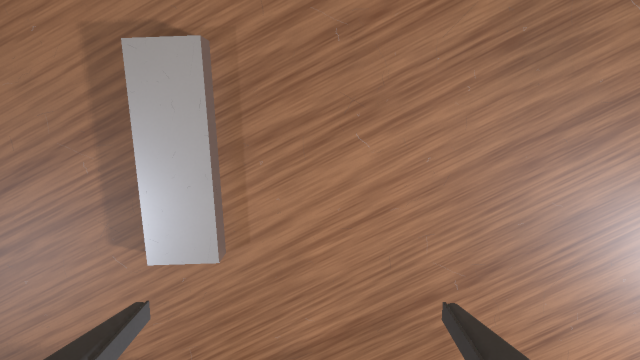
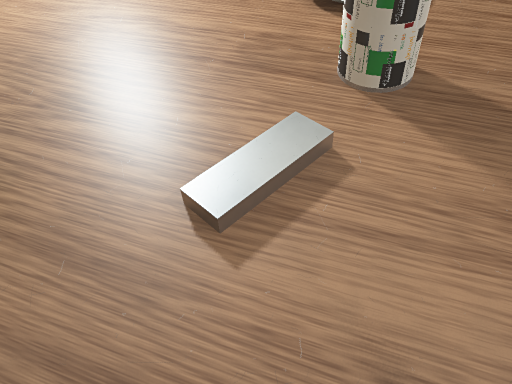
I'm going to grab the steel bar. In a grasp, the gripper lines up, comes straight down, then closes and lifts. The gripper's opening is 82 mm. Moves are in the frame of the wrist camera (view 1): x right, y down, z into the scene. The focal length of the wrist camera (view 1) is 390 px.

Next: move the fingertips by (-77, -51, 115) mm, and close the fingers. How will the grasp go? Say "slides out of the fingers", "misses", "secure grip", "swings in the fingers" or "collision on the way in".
secure grip

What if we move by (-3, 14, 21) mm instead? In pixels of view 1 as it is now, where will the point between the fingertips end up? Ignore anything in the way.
(291, 331)

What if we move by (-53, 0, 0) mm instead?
(108, 310)

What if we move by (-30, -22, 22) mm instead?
(209, 221)

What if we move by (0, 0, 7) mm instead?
(297, 302)

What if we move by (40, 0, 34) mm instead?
(411, 280)

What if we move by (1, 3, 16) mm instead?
(303, 304)

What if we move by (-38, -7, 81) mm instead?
(228, 241)
